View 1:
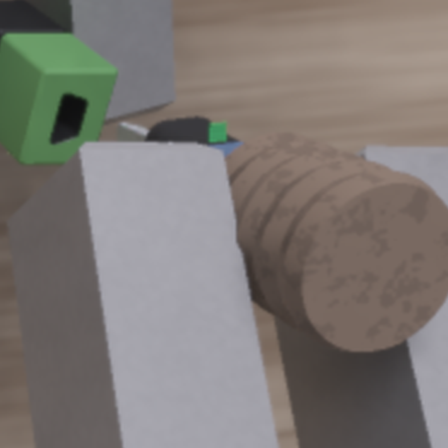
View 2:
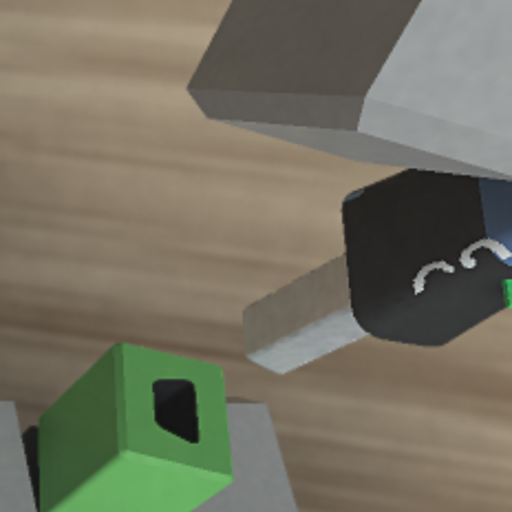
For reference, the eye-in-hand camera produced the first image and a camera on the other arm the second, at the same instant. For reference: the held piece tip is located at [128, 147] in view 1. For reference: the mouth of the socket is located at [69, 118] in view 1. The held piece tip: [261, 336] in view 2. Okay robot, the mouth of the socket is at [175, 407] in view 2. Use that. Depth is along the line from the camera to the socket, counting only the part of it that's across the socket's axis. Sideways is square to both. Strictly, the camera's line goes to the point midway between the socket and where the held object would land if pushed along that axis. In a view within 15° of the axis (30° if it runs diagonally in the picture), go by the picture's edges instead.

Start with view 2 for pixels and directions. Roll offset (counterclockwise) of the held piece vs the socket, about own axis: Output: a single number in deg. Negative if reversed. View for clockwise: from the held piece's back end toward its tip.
8
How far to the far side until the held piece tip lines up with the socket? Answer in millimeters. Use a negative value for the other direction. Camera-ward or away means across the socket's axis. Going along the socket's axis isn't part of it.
1.6
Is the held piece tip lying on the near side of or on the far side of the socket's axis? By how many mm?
Near side, 1.6 mm
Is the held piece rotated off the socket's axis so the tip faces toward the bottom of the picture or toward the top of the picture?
Up
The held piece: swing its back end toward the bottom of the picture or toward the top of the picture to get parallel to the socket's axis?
Up
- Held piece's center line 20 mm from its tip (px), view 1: [244, 203]
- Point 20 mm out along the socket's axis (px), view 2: [411, 211]
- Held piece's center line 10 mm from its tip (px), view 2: [408, 261]
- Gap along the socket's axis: 9.6 mm
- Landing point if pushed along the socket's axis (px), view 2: [162, 417]
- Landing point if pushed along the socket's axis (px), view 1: [82, 107]
